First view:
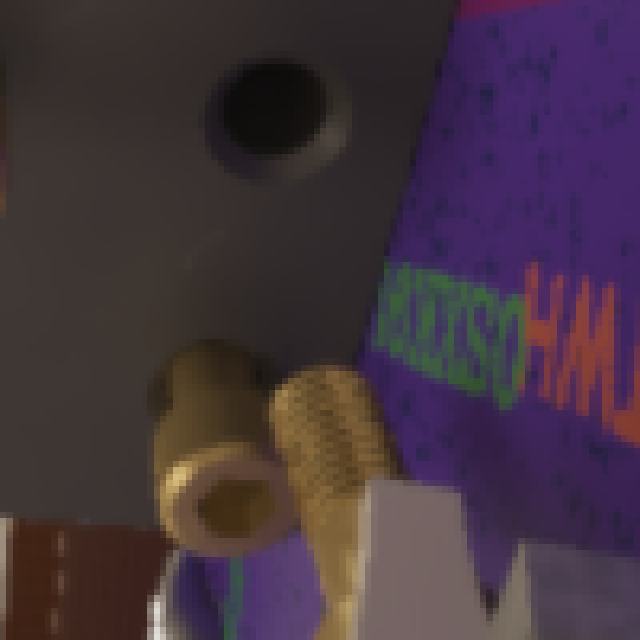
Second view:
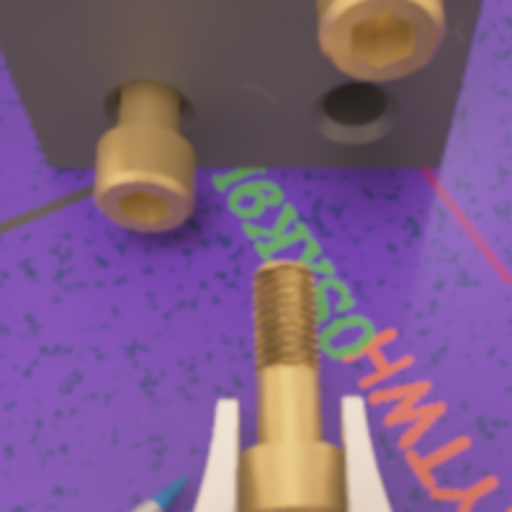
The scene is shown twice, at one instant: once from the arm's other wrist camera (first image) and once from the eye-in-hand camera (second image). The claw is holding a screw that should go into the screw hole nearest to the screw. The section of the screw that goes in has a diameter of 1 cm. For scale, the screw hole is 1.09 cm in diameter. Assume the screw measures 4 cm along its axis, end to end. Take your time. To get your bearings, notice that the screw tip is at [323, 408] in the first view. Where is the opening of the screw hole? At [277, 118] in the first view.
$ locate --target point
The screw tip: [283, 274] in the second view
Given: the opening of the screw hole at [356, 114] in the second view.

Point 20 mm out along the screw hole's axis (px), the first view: [309, 225]
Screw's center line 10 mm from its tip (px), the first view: [349, 479]
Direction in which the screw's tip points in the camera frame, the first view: [-0.24, -0.59, 0.77]
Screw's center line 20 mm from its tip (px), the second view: [288, 394]
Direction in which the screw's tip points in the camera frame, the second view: [-0.06, -0.94, 0.35]
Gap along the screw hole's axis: 29.9 mm
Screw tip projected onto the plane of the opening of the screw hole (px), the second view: [281, 123]
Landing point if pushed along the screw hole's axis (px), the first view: [276, 228]
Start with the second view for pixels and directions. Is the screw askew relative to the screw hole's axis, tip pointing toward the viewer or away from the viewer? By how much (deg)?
3° toward
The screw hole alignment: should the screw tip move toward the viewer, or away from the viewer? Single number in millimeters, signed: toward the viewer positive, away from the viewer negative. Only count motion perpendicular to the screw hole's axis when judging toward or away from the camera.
+1.7
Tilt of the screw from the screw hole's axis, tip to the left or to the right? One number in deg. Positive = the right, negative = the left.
-1
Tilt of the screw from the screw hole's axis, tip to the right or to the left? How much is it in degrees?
1° left
